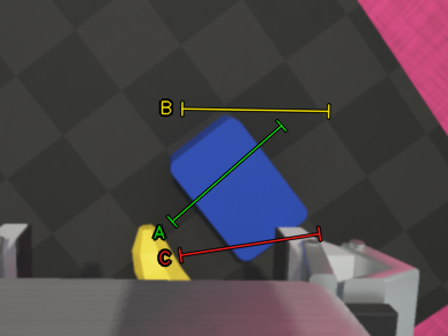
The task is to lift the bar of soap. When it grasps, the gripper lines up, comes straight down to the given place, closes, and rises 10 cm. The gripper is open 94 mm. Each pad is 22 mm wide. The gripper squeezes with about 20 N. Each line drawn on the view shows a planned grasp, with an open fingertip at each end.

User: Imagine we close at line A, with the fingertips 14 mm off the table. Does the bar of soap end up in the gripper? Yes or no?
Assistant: Yes
